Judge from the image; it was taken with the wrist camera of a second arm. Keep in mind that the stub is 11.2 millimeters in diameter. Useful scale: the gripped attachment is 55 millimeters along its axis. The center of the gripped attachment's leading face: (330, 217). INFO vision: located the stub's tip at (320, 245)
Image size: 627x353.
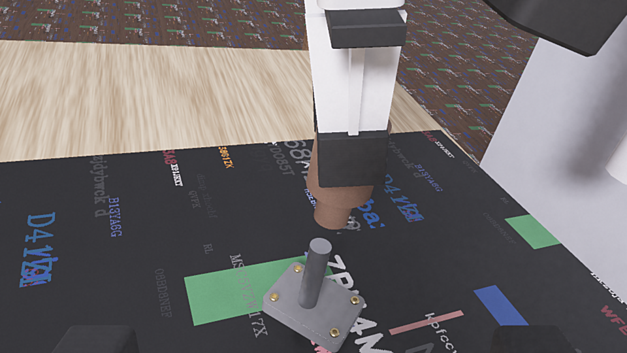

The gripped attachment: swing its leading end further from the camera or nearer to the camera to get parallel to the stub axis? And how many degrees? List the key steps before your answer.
Leading end at (330, 217)
10 mm back along its center line: (334, 201)
If it were straight, that would be at (334, 201)
The difference has a component of 0.0 px further from the camera
At about 1.33 px/mm, that's 0.0 / 1.33 = 0.0 mm
Its back end leans asin(0.0 / 10) = 0° that way
Answer: 0°
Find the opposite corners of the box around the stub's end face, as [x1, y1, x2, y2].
[310, 237, 331, 254]
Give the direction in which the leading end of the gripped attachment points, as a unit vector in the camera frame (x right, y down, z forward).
[-0.16, 0.79, 0.59]
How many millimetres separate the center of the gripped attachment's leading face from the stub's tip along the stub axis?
19.9 mm
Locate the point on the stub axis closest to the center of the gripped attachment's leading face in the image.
(327, 217)
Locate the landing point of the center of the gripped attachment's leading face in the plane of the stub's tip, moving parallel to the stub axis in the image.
(323, 246)
